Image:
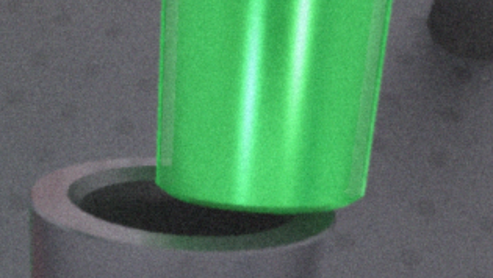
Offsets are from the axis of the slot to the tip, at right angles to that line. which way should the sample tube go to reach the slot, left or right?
left

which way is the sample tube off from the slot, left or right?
right

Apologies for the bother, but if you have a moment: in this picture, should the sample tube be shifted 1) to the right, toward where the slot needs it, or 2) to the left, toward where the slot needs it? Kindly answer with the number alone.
2

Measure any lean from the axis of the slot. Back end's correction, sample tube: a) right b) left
a

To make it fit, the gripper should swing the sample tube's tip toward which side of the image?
Left

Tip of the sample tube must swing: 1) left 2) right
1

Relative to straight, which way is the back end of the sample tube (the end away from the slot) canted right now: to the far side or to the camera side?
Far side

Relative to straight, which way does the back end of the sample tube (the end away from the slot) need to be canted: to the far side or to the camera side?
Camera side

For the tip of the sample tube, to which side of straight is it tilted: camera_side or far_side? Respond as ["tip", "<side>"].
["tip", "camera_side"]
